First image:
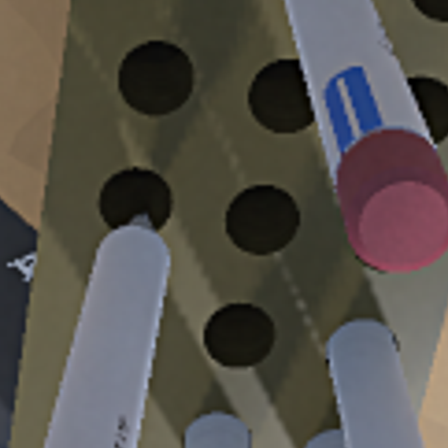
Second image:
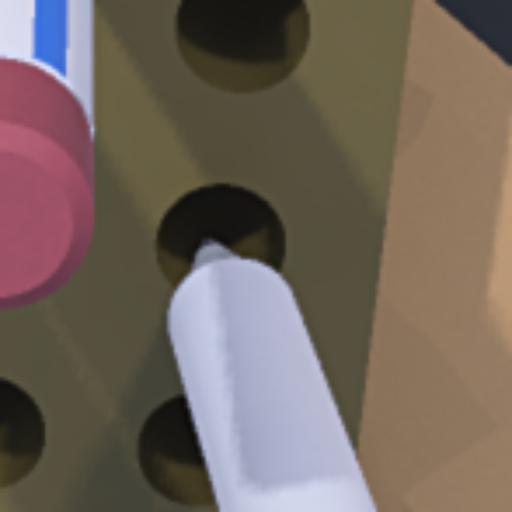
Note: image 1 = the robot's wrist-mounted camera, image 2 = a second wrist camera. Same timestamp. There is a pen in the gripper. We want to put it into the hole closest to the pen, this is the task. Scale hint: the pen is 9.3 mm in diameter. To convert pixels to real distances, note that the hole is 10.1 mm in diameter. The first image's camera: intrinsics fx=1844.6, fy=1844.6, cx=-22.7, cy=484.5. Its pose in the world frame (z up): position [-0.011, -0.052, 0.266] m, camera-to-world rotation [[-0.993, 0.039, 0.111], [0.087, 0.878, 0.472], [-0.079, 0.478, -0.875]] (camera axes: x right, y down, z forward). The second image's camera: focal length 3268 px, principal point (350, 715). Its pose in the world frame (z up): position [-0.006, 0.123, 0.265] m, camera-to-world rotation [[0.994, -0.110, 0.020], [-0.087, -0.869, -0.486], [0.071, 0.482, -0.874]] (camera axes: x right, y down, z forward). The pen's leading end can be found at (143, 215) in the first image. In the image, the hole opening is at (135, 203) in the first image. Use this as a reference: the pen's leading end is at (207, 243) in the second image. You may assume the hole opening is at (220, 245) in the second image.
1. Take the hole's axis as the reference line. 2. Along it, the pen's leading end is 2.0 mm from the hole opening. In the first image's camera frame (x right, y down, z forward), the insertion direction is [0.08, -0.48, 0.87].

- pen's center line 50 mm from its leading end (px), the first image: (106, 375)
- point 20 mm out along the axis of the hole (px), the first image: (135, 257)
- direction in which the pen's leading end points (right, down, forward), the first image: [0.16, -0.48, 0.86]
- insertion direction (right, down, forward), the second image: [-0.07, -0.48, 0.87]
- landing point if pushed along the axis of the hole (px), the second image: (206, 234)
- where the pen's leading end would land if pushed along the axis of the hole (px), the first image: (143, 209)
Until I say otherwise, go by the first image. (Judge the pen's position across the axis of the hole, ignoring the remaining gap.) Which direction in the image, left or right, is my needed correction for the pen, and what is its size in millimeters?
Left, 1 mm
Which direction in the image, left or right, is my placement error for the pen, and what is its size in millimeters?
Right, 1 mm
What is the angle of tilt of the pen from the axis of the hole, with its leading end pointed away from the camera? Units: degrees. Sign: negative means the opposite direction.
-1
